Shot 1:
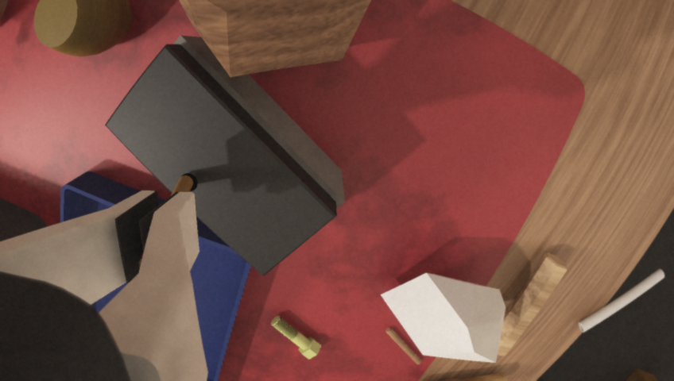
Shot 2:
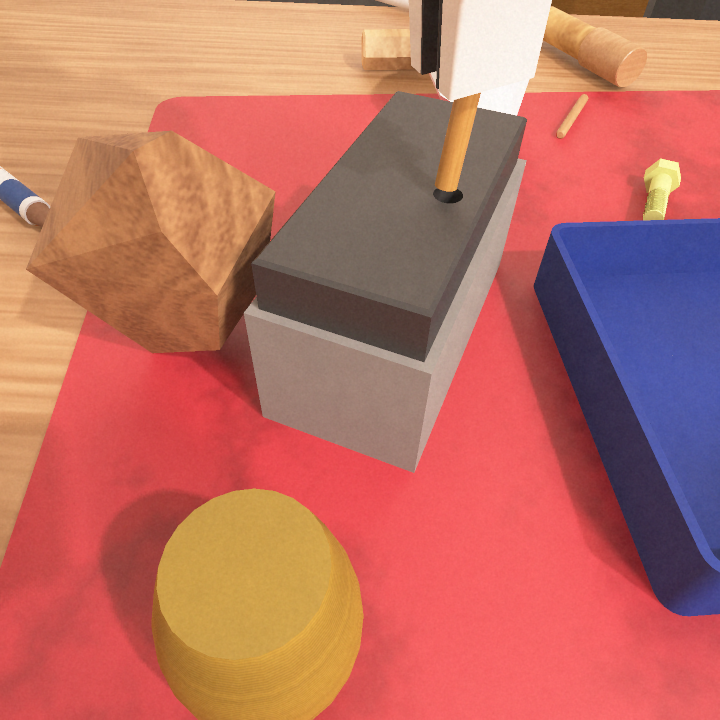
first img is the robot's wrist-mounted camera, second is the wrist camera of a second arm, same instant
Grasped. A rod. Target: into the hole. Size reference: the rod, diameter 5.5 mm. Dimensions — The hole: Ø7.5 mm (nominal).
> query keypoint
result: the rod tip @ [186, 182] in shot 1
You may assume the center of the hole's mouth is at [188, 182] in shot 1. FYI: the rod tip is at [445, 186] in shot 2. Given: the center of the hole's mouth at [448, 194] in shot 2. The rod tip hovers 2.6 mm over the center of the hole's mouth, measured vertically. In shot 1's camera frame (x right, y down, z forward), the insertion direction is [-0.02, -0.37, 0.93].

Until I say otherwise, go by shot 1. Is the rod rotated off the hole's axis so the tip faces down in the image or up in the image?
up
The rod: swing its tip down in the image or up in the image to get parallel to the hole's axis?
down
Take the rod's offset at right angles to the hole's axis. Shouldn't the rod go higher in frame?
No
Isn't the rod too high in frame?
Yes
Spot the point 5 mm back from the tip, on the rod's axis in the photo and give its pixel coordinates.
[182, 188]
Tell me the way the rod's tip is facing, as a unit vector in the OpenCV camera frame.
[-0.10, -0.51, 0.85]
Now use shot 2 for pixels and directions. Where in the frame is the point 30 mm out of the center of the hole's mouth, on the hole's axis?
[467, 70]
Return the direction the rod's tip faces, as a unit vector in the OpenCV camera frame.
[-0.13, 0.75, 0.65]
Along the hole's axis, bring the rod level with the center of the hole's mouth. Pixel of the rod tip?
[444, 195]
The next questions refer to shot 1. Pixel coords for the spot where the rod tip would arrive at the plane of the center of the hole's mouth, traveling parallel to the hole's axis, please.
[188, 179]
